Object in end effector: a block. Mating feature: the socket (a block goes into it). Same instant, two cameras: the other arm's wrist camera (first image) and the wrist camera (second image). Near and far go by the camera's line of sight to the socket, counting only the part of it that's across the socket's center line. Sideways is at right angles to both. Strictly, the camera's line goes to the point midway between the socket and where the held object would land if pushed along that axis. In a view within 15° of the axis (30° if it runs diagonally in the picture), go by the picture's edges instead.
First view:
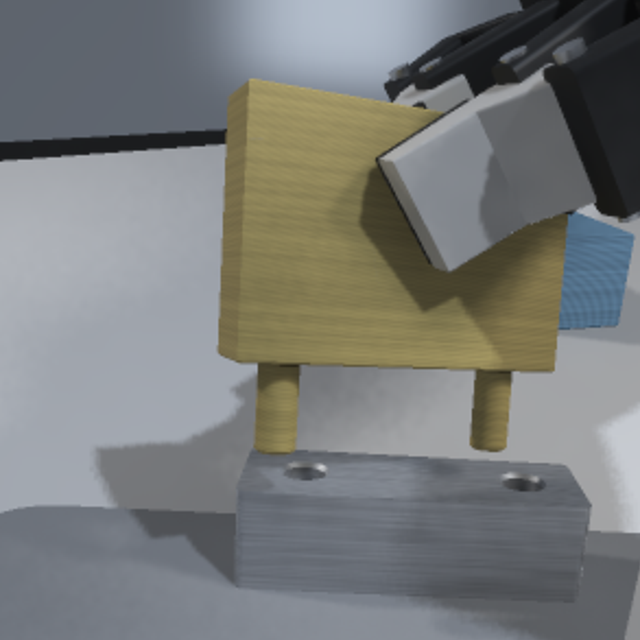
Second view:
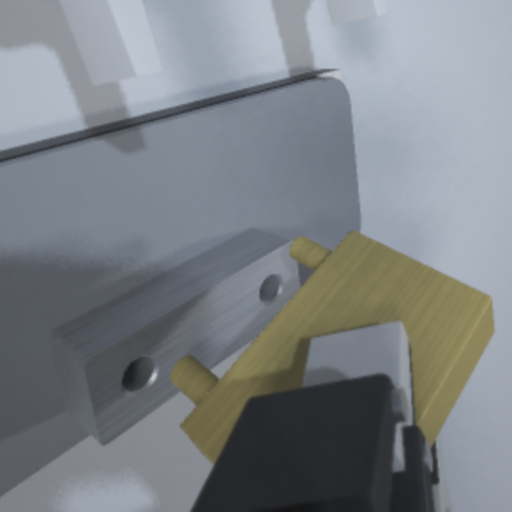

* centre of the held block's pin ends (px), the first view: (387, 450)
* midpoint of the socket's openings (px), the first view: (414, 476)
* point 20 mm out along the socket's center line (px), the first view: (422, 373)
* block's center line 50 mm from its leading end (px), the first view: (406, 160)
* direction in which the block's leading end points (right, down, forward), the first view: [-0.07, 0.99, 0.12]
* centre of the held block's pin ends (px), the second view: (244, 301)
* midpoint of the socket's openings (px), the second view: (213, 327)
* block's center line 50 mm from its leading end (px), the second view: (399, 408)
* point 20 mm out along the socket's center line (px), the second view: (262, 355)
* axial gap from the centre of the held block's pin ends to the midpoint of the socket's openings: 7.3 mm
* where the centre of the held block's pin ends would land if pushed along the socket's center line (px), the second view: (227, 293)
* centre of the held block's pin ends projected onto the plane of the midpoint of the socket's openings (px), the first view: (384, 488)
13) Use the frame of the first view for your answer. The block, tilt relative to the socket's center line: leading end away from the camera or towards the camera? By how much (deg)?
towards, 9 degrees
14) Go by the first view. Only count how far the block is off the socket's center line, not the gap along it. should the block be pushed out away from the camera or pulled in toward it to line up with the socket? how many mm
pushed out away from the camera, 7.2 mm
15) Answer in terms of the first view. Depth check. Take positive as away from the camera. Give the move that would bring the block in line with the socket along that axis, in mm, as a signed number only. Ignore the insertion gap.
+7.2
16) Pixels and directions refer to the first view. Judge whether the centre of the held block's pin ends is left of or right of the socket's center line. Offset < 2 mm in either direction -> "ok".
left
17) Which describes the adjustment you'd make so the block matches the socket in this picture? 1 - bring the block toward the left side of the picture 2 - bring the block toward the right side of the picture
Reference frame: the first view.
2
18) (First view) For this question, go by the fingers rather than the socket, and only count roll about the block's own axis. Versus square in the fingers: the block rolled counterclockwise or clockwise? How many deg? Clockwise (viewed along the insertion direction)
0 degrees
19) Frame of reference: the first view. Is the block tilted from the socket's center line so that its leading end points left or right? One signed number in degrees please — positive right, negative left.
0
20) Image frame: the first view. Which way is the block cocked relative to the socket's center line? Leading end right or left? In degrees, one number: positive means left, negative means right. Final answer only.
0
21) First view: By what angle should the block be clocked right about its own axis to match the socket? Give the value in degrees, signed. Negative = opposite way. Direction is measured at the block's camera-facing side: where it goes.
-21
